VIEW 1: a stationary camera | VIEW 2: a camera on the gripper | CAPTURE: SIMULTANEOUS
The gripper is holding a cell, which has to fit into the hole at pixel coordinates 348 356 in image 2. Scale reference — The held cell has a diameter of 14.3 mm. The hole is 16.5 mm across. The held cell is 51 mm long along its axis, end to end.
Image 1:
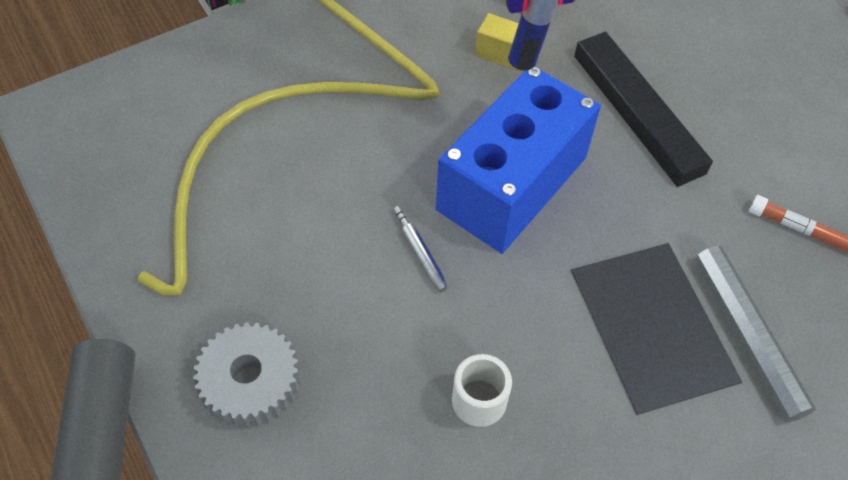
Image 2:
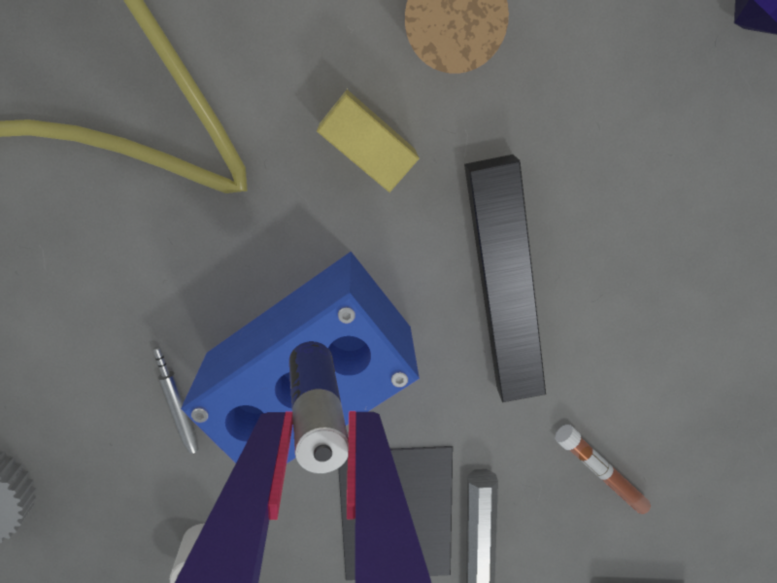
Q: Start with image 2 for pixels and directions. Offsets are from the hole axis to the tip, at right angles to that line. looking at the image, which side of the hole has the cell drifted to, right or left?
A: left
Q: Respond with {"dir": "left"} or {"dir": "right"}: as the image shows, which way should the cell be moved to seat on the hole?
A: {"dir": "right"}
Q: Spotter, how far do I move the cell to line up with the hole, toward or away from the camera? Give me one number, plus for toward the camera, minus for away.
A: -8.4 mm
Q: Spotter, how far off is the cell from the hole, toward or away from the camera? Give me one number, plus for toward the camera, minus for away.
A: +8.4 mm
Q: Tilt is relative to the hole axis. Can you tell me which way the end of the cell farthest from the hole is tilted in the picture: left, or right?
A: Right
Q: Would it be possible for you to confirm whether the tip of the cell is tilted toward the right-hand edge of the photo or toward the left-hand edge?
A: It is tilted toward the left-hand edge.
